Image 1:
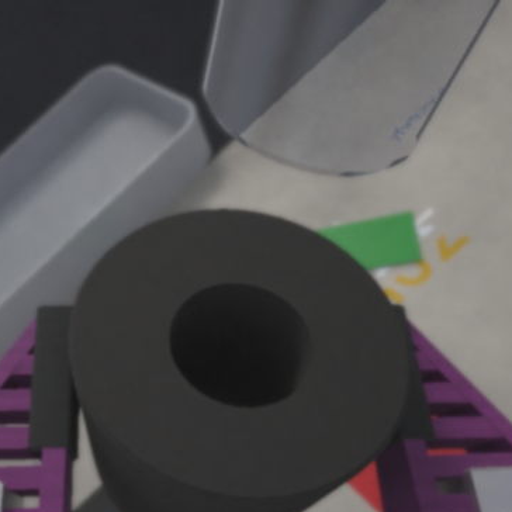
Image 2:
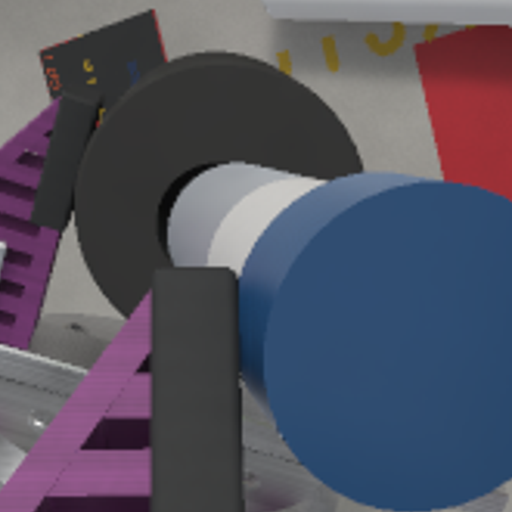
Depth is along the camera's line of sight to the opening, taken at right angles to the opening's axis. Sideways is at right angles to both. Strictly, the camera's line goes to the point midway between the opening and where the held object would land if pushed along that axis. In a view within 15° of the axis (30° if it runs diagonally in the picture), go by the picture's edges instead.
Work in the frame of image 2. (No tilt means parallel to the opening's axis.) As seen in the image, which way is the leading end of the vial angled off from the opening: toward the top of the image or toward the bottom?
bottom

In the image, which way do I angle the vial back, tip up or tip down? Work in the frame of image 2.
Tip up

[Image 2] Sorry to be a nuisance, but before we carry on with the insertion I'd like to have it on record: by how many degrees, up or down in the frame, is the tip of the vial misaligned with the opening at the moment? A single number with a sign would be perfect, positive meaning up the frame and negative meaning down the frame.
-5°

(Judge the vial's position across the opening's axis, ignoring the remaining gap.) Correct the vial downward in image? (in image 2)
Yes

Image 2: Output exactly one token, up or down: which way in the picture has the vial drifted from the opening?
up

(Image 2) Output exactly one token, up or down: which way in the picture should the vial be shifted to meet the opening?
down

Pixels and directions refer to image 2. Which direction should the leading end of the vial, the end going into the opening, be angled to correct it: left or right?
right

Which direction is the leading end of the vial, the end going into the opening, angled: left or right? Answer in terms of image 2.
left

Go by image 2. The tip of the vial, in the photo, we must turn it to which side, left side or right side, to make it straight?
right

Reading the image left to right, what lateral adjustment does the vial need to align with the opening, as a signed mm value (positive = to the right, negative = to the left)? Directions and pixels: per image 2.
-1.8 mm

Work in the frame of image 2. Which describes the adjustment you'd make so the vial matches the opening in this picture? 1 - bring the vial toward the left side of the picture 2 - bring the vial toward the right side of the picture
1

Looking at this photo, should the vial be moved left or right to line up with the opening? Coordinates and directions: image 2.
It should be moved left.
